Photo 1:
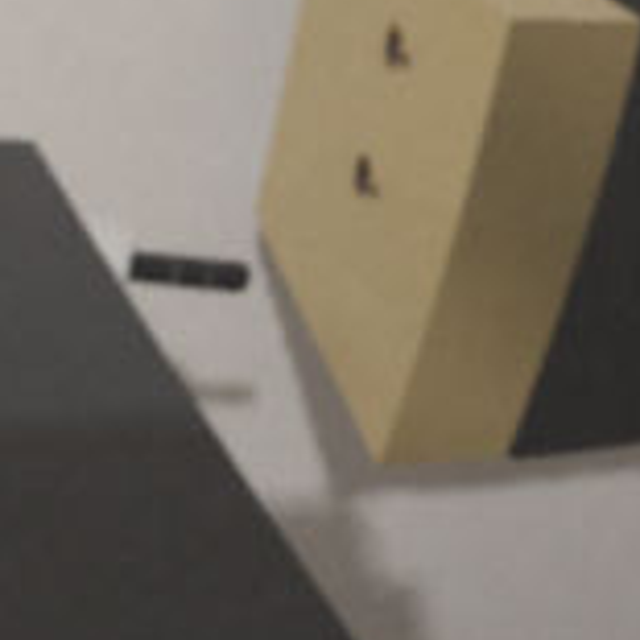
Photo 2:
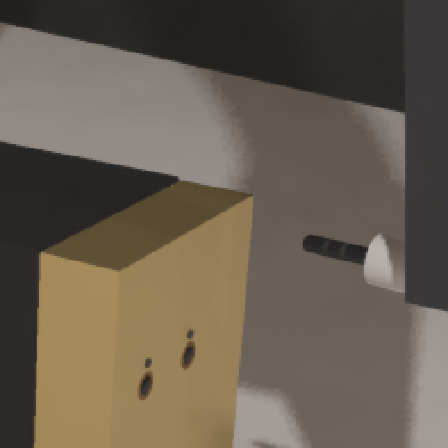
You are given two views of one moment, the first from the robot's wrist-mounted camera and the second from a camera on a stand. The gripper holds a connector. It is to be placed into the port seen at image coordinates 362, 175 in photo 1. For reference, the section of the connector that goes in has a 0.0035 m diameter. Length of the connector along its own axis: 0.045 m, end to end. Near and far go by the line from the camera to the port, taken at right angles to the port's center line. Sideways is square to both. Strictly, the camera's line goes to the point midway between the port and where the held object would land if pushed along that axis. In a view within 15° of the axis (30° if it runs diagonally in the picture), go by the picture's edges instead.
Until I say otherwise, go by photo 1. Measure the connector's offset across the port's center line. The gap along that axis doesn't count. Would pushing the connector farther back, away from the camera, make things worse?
No

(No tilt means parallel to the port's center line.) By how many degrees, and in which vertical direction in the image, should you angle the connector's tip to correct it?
3° up

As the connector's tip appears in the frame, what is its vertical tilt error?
Tip tilted down
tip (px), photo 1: (247, 278)
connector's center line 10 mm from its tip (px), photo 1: (154, 268)
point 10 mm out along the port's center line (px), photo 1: (291, 173)
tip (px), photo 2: (305, 242)
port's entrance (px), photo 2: (188, 355)
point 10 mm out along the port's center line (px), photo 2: (232, 367)
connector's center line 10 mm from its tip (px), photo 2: (355, 254)
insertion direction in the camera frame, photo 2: [-0.78, -0.20, 0.59]
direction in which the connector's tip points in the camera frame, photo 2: [-0.74, -0.21, 0.64]
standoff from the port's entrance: 23.4 mm
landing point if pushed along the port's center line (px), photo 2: (193, 218)
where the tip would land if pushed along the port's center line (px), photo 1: (452, 278)
